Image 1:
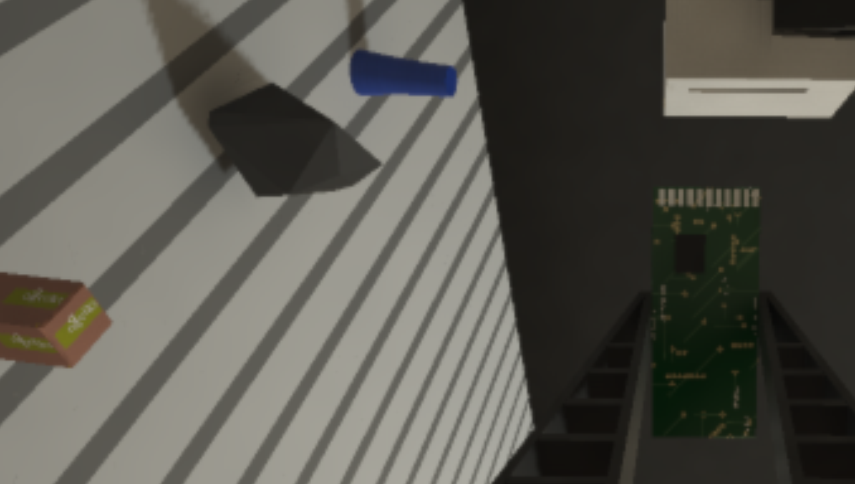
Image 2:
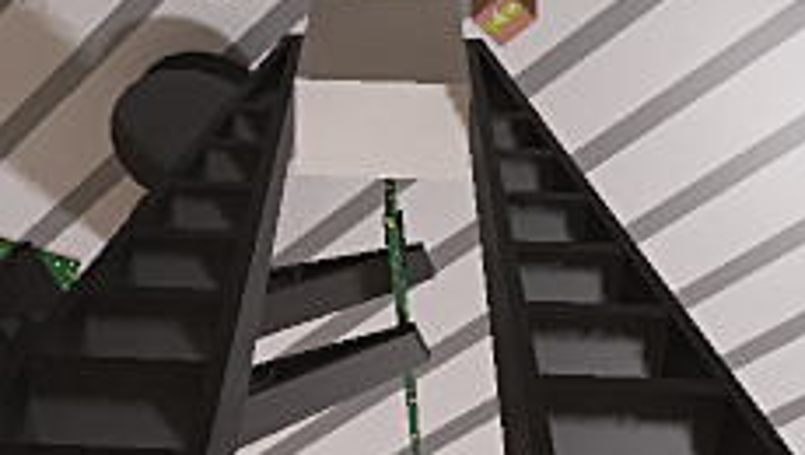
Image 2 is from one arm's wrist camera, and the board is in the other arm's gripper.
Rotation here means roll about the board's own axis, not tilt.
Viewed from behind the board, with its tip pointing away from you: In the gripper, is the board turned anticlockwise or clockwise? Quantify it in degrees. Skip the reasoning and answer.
clockwise, 6 degrees
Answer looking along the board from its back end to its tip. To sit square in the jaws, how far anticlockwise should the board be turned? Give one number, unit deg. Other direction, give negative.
6
